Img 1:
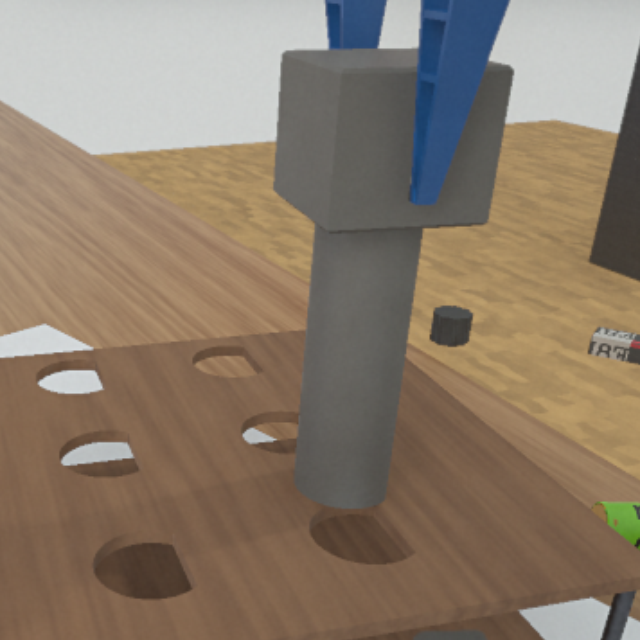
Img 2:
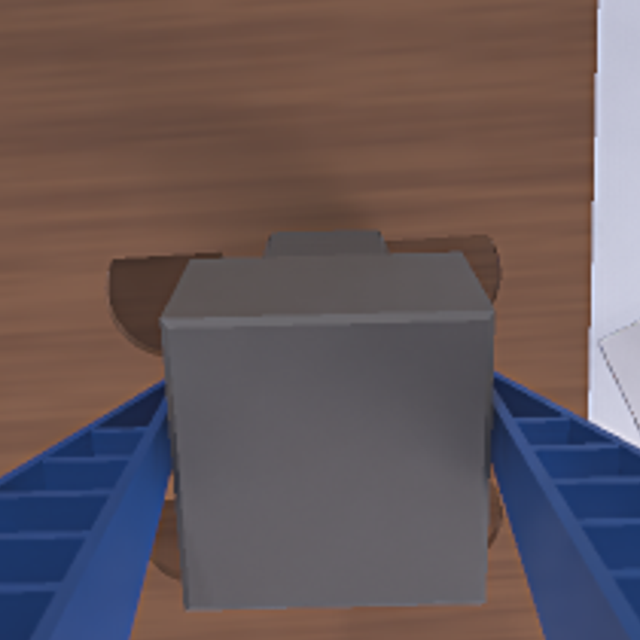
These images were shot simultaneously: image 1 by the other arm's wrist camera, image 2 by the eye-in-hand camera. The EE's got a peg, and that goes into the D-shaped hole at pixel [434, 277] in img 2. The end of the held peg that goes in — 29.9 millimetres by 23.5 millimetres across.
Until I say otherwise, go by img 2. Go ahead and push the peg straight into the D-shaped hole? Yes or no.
No. Twist the peg 2° counterclockwise, as seen from its tail end. Move the peg 25 mm right and 2 mm toward the bottom of the picture. Then push it straight in.
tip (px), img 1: [342, 482]
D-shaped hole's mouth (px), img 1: [364, 531]
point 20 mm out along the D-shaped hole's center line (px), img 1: [372, 470]
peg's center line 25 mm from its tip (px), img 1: [351, 409]
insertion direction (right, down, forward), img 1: [-0.01, 0.88, 0.48]
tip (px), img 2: [326, 267]
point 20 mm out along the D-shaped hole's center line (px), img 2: [442, 298]
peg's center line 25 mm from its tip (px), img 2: [326, 293]
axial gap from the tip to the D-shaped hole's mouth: 1 mm
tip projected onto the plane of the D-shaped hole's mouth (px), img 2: [326, 266]
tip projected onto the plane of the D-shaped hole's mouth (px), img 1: [342, 485]
